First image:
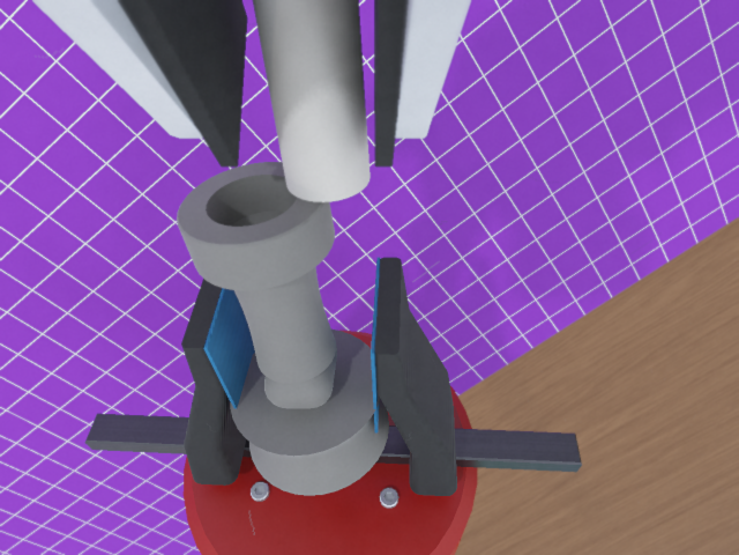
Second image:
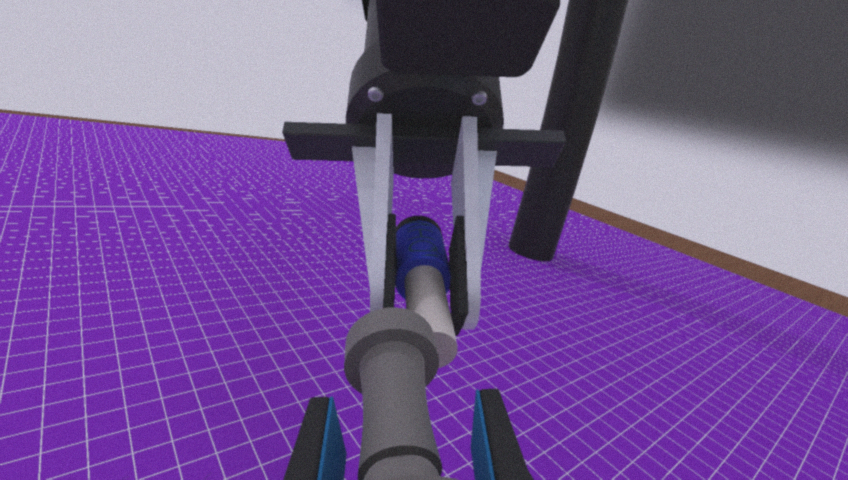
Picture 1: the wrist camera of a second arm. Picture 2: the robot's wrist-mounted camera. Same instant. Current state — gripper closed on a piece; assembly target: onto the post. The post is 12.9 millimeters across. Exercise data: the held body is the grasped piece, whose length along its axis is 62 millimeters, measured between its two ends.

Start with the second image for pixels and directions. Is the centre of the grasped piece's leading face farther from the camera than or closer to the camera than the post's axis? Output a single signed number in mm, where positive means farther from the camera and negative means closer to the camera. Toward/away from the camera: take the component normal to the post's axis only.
-5

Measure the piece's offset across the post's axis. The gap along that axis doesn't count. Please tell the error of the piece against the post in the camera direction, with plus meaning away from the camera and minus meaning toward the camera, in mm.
-5 mm
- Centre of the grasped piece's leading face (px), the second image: (390, 342)
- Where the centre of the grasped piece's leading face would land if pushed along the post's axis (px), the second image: (390, 340)
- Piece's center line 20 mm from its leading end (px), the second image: (395, 406)
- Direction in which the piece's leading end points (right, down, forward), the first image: [-0.10, -0.74, -0.66]
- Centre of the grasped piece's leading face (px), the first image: (252, 198)
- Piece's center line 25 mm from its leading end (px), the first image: (286, 314)
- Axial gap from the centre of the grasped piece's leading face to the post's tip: 1 mm
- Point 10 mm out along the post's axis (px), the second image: (437, 379)
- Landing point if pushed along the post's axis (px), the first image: (251, 195)

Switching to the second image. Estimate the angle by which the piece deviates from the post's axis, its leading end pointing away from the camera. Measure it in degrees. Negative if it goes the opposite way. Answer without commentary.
0

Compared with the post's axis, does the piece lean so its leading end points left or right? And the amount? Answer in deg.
3° left

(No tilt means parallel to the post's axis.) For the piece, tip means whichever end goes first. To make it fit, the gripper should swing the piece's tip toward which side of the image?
Right
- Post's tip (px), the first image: (328, 178)
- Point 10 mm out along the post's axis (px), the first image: (334, 230)
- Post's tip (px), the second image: (433, 350)
